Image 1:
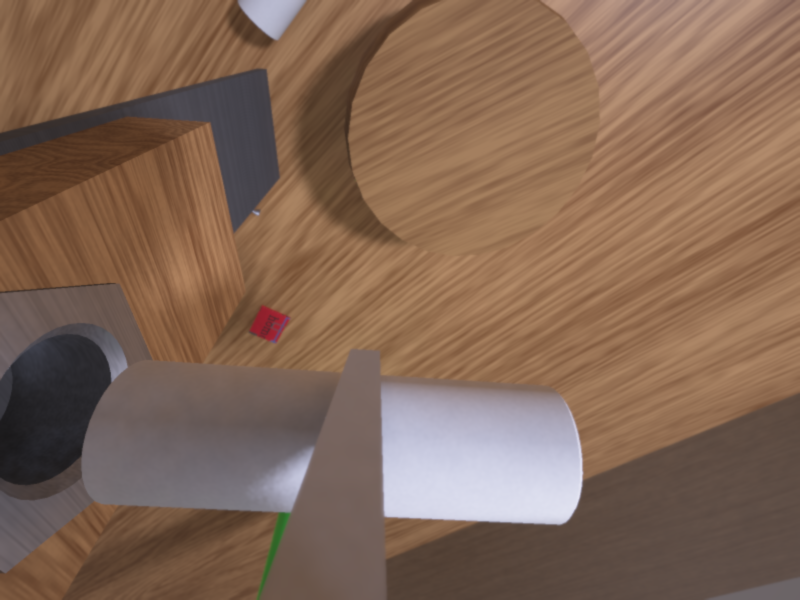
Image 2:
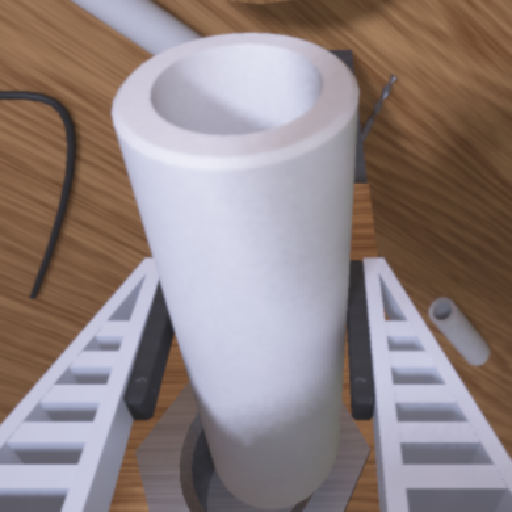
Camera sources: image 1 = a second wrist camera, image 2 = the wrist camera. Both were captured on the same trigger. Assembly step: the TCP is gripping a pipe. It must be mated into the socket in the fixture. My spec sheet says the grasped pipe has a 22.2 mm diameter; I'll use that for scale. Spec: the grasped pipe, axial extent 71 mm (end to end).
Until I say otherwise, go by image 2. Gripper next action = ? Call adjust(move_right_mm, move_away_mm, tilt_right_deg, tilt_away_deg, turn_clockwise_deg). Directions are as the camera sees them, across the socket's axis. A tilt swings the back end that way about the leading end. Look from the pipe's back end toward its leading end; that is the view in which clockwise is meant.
adjust(-4.7, 1.6, -1, 1, 0)
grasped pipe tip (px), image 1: (135, 427)
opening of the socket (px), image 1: (71, 405)
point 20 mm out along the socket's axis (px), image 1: (200, 410)
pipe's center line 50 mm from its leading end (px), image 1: (433, 444)
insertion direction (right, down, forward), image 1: [-1.00, -0.05, -0.04]
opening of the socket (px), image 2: (252, 450)
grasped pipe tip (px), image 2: (276, 430)
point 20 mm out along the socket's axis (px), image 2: (239, 396)
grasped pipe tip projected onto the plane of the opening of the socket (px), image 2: (279, 450)
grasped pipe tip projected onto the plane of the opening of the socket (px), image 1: (84, 426)
